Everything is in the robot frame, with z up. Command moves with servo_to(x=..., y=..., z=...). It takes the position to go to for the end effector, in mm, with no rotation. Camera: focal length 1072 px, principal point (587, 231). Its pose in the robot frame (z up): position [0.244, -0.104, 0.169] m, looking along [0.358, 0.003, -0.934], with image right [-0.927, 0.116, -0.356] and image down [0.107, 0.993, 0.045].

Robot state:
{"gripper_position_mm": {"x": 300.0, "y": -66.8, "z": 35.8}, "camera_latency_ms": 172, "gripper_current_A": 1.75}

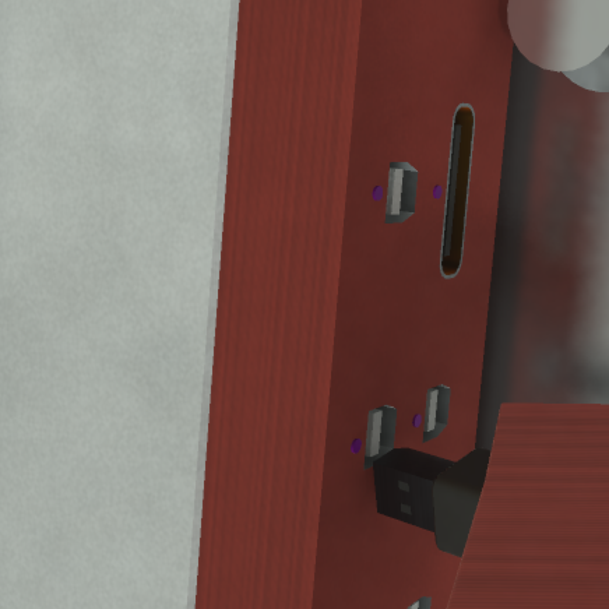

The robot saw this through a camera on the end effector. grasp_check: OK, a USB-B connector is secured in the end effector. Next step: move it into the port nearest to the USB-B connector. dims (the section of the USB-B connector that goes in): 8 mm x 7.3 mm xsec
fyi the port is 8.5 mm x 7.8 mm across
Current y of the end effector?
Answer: -66.8
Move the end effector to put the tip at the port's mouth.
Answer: servo_to(x=300.9, y=-72.7, z=35.7)
